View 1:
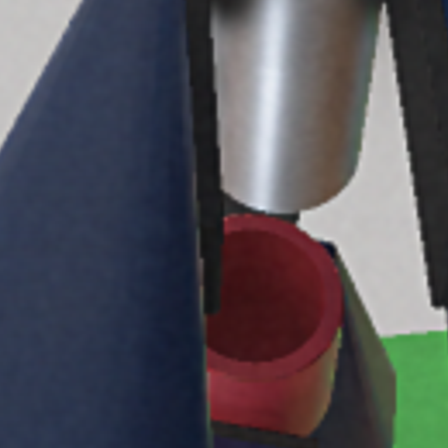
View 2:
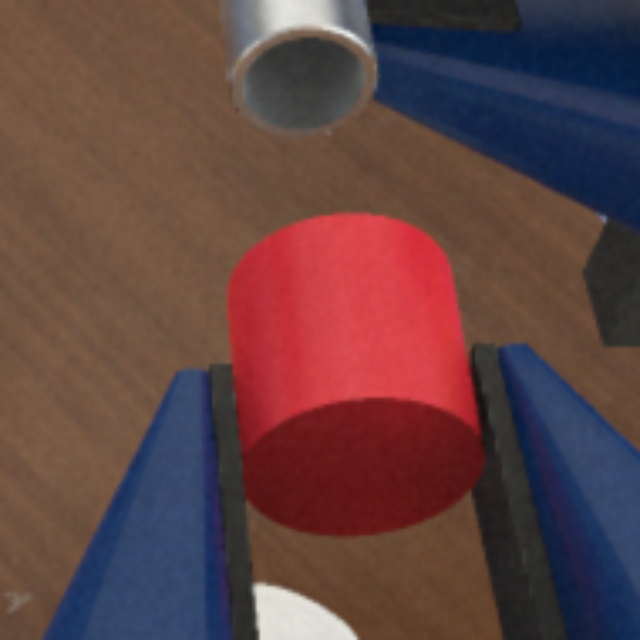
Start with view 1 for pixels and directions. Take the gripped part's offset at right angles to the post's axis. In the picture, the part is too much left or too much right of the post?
Too much left
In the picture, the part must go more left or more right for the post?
More right
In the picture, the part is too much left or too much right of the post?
Too much left
